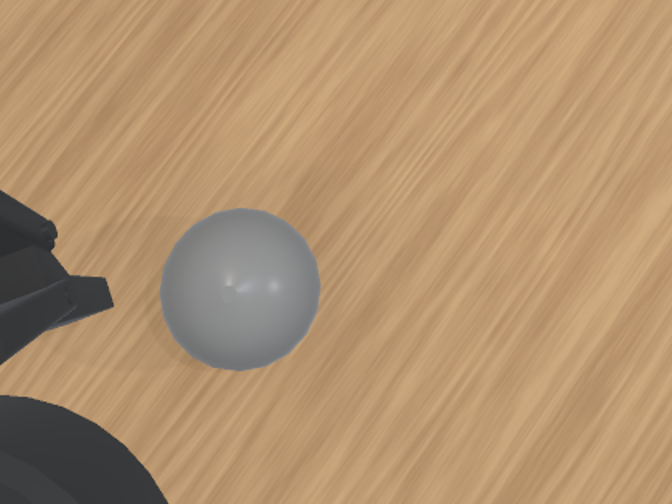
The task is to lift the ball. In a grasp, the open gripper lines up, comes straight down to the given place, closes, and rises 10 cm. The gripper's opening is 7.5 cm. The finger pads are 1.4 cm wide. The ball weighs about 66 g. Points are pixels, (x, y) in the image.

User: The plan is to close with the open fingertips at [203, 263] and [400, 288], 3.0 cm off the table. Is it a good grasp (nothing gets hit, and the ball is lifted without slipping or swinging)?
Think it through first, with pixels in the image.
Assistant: Way in: a finger hits the ball at [185, 284].
Answer: No
